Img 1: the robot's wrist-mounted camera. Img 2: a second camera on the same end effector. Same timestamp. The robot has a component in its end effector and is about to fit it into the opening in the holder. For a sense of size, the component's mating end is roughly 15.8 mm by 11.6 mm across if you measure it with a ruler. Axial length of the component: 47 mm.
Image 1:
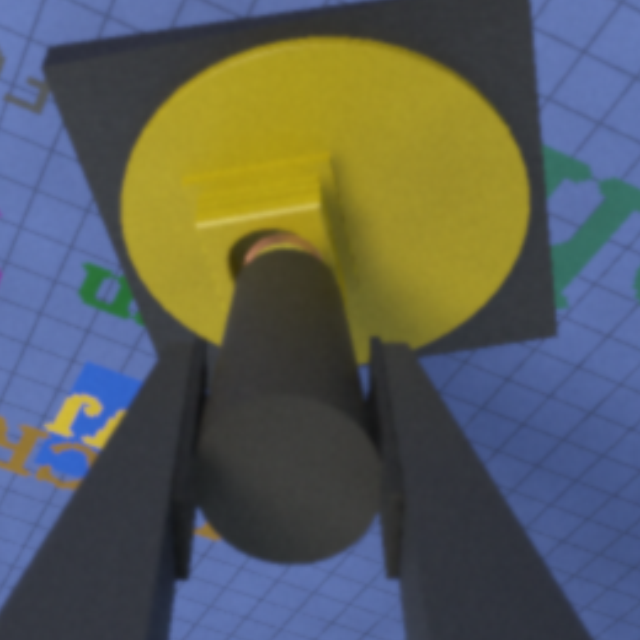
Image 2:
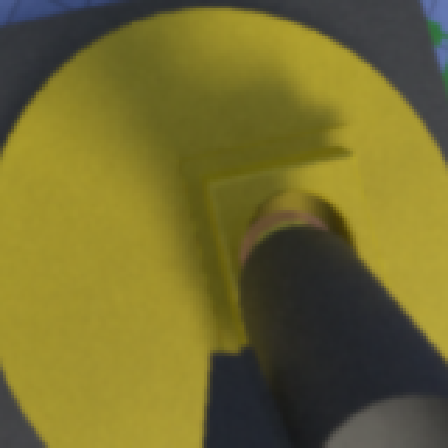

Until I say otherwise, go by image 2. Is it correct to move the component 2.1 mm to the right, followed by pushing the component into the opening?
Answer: No. Swing the component's rear end 12.8 deg toward the top of the picture, pivoting on its tip. Twist it 2.7 deg clockwise, as seen from its rear end. Then make that move, and slide it straight in.
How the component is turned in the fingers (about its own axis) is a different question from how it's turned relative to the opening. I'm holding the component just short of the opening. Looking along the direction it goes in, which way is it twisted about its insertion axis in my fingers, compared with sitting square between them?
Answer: Counterclockwise
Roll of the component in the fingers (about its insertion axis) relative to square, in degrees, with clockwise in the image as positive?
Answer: -14.7°
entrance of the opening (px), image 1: (274, 274)
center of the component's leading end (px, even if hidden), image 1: (288, 279)
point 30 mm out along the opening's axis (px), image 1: (272, 428)
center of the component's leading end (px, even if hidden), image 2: (292, 273)
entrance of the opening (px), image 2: (305, 265)
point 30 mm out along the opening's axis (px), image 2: (379, 333)
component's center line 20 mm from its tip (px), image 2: (338, 362)
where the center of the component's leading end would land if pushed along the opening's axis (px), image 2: (288, 270)
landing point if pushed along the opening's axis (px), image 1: (288, 271)
